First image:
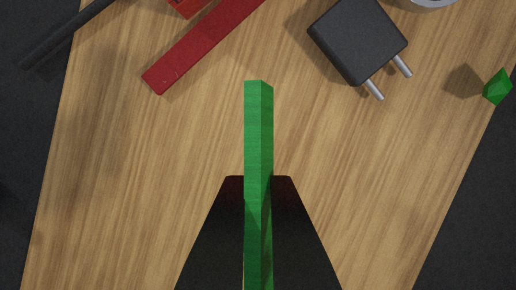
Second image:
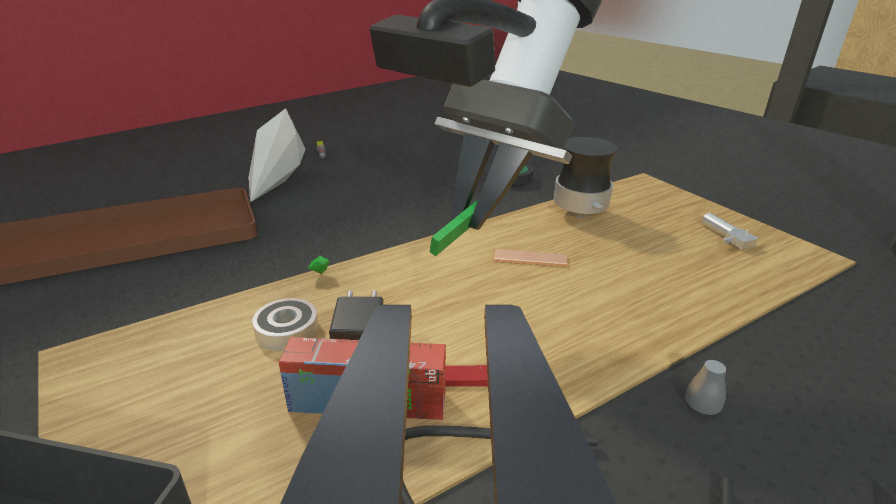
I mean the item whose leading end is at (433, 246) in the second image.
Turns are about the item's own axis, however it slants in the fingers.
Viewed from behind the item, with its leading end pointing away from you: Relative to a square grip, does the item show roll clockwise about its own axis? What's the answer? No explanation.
No

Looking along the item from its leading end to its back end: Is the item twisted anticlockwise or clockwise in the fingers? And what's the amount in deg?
Clockwise, 18°
